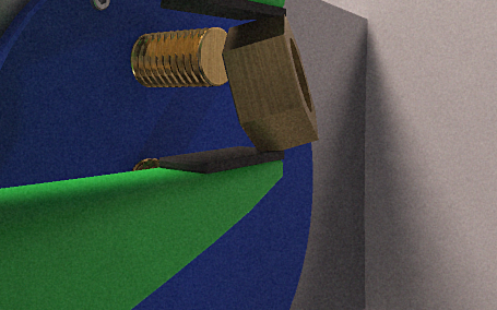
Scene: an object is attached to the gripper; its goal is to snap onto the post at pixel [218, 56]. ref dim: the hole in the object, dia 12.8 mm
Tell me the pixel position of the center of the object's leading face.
(243, 91)

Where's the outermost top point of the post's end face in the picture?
(218, 27)

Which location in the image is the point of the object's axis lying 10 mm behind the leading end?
(299, 75)

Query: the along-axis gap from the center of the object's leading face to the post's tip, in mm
14.4

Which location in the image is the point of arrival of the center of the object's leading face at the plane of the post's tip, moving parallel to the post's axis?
(181, 92)

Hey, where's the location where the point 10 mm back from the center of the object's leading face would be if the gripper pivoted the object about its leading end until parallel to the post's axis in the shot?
(293, 91)

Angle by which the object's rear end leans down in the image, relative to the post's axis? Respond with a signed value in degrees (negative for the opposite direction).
-14.5

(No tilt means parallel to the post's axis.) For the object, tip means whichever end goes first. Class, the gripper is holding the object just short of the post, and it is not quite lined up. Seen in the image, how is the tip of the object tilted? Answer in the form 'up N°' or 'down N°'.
down 14.5°

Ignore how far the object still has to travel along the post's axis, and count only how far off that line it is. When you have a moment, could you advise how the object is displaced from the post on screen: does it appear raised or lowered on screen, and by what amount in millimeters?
Lowered, 6.5 mm

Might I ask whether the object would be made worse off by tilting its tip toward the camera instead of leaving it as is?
Yes

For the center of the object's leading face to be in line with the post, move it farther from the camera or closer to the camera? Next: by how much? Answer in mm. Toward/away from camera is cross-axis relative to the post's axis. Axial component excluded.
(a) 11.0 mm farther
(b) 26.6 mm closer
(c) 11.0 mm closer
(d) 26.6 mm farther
a

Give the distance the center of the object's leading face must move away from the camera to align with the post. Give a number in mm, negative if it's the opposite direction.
11.0

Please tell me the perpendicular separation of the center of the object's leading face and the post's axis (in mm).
12.7
